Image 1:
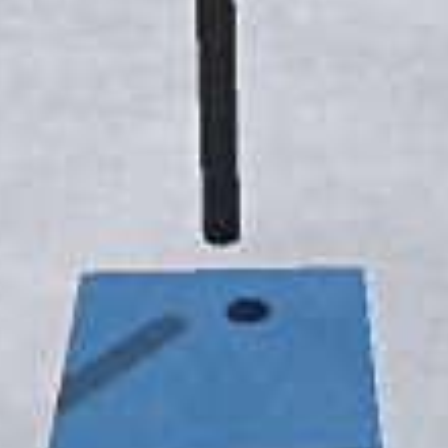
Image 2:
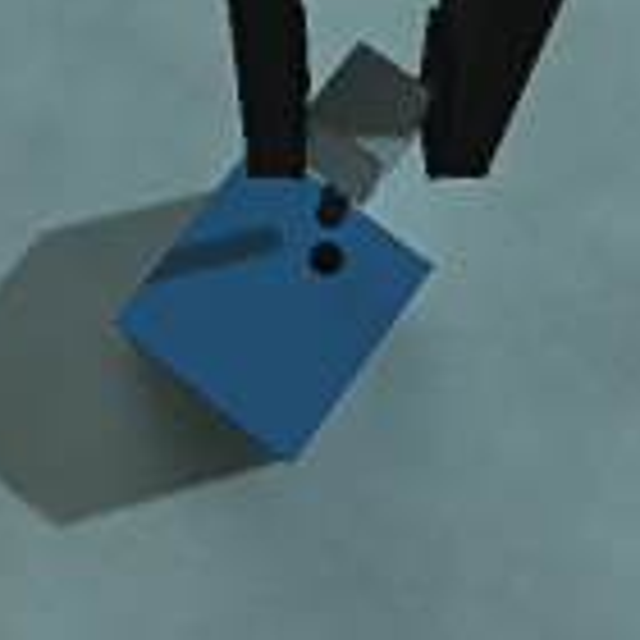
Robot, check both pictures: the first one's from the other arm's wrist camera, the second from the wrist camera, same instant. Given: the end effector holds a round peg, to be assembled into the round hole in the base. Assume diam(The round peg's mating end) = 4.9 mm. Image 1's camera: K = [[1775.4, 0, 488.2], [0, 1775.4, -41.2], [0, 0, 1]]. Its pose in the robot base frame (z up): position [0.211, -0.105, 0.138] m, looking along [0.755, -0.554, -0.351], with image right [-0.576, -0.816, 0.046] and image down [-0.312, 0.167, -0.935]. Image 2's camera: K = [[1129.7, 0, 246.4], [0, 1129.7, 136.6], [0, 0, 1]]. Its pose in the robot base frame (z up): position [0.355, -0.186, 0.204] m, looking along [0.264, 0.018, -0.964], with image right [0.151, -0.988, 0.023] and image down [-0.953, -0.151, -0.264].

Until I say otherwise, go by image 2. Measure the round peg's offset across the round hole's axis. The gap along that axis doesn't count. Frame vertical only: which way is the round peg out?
Toward the top
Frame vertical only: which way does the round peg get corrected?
Toward the bottom
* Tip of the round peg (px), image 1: [221, 236]
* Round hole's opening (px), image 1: [247, 310]
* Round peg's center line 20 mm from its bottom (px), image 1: [217, 97]
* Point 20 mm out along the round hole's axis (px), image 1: [247, 171]
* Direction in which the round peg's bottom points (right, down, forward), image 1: [-0.03, 0.93, 0.37]
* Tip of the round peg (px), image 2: [330, 215]
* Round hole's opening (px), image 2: [325, 258]
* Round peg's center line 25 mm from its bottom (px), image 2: [343, 180]
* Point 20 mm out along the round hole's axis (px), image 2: [337, 237]
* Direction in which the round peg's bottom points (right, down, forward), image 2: [0.00, 0.26, 0.96]
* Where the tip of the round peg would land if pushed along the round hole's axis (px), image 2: [326, 224]
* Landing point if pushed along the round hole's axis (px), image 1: [222, 290]
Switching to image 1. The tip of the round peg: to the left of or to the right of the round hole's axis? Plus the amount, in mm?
Left, 3.3 mm
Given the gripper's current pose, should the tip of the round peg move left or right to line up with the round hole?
Right
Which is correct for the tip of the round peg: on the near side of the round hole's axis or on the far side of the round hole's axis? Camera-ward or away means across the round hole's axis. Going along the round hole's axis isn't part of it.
Far side
